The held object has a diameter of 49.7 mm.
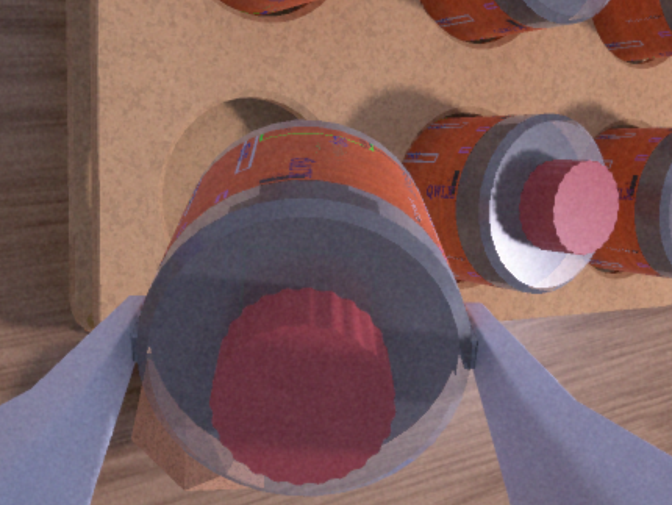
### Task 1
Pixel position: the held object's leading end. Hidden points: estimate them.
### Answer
(306,238)
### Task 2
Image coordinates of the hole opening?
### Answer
(257,198)
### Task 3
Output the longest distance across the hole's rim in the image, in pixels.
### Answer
198
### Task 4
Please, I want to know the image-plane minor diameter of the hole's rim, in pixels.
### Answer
174
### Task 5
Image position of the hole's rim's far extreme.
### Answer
(339,210)
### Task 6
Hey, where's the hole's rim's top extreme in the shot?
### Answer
(271,98)
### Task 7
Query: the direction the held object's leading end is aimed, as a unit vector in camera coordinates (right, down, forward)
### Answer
[0.02, -0.40, 0.92]
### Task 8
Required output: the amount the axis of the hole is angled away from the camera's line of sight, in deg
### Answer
28
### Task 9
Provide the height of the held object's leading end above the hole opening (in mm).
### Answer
51
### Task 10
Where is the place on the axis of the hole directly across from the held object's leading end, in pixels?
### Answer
(367,209)
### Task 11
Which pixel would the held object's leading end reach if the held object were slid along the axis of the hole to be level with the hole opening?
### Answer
(205,220)
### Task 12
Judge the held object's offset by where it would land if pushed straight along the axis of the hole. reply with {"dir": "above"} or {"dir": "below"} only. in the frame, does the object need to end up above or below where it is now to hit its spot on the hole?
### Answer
{"dir": "above"}
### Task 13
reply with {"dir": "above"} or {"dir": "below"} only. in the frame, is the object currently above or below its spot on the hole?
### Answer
{"dir": "below"}
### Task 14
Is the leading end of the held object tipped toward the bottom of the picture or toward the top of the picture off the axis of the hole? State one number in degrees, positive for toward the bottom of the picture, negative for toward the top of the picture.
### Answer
-18
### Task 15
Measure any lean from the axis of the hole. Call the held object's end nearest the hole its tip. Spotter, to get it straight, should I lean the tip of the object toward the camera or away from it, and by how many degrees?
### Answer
Toward the camera, 29°
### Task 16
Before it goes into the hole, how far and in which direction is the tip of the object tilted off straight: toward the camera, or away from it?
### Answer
29° away from the camera
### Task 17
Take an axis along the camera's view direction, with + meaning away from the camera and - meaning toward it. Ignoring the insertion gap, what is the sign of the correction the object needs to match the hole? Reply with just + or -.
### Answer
+
